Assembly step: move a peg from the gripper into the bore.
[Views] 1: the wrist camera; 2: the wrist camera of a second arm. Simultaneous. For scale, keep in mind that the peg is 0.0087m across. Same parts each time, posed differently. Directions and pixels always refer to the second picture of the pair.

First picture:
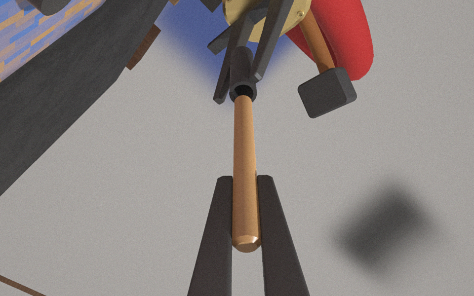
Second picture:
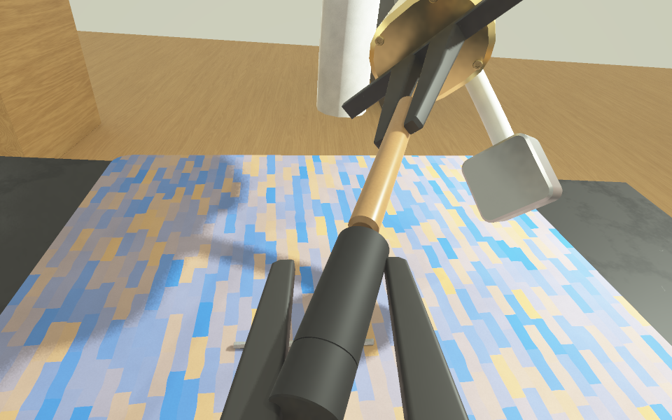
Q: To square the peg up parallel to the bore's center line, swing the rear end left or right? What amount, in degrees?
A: 0°
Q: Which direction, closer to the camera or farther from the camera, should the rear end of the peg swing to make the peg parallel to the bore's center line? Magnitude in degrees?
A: 0°
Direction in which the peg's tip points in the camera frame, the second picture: [-0.29, 0.62, -0.73]
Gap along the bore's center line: 4.4 mm

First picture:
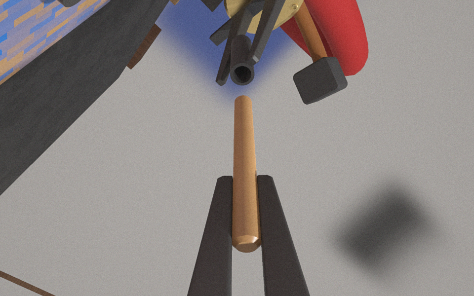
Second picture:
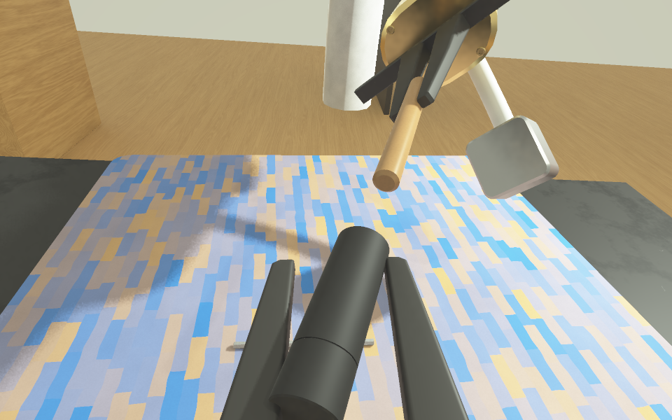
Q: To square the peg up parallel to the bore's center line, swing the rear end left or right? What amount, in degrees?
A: 0°
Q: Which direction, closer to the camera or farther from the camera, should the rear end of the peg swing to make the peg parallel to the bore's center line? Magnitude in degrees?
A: 0°
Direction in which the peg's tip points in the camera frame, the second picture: [-0.29, 0.62, -0.73]
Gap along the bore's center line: 28.9 mm

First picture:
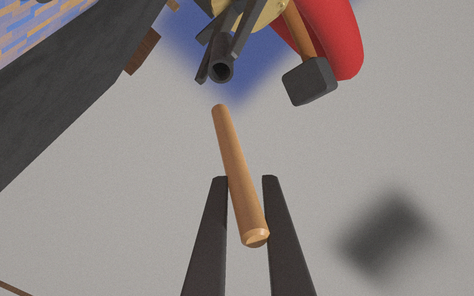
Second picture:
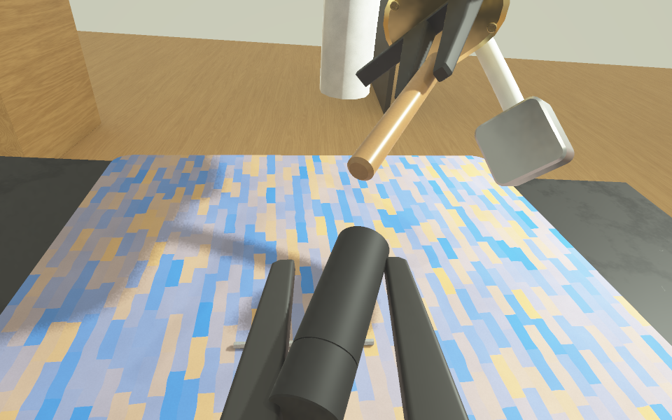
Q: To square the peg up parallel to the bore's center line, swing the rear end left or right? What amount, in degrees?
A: 9° left
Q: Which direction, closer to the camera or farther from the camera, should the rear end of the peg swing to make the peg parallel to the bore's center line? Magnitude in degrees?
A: 7° farther
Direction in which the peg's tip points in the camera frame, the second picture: [-0.45, 0.64, -0.62]
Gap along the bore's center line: 22.4 mm
